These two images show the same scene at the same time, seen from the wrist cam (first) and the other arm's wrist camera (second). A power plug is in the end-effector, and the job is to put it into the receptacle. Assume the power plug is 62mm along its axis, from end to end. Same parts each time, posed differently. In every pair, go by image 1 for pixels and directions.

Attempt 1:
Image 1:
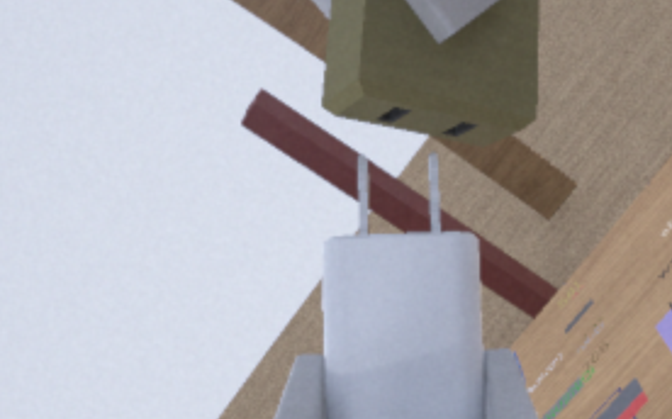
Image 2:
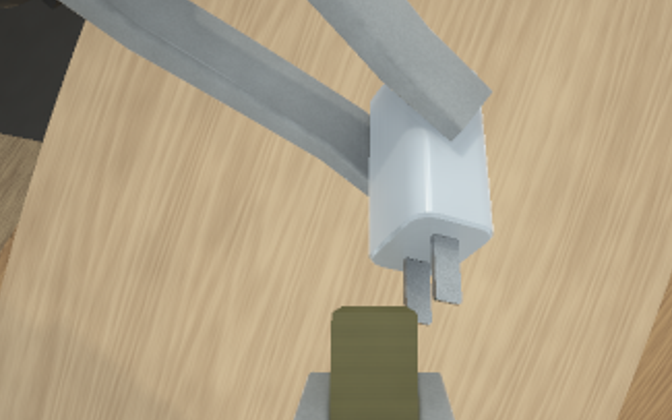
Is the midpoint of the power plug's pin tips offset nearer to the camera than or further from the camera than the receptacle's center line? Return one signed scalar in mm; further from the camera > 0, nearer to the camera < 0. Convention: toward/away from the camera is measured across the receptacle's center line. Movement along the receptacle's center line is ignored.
12
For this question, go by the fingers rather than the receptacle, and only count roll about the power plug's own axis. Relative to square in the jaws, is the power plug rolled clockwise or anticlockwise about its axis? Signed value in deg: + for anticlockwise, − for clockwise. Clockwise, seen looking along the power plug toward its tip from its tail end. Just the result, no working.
0
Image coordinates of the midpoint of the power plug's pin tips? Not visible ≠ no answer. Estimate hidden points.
(397, 157)

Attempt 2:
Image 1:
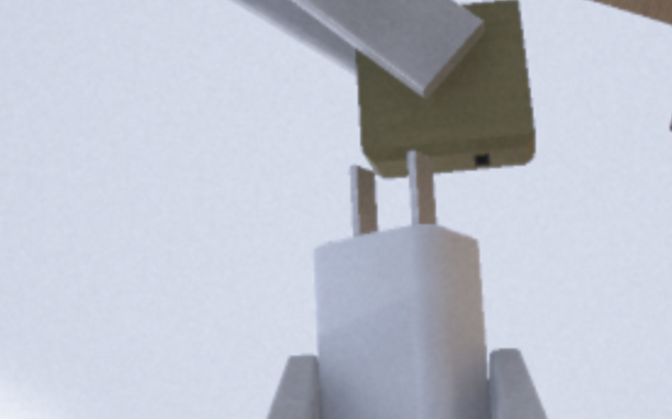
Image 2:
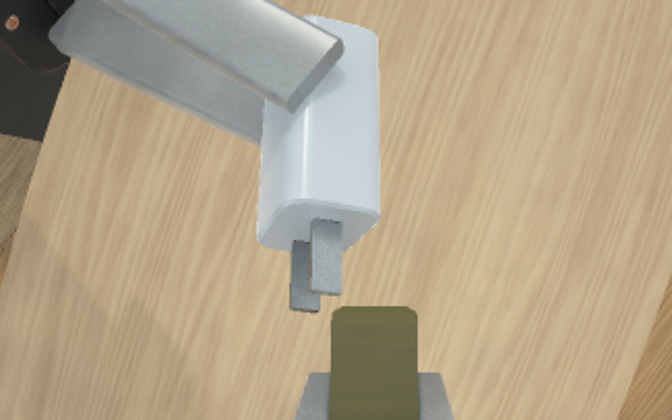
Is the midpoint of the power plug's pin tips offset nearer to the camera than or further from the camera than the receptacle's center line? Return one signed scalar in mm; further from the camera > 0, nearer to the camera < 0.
-11
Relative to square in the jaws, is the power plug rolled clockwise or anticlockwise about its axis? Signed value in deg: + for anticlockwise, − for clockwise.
31
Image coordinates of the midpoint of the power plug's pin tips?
(390, 161)
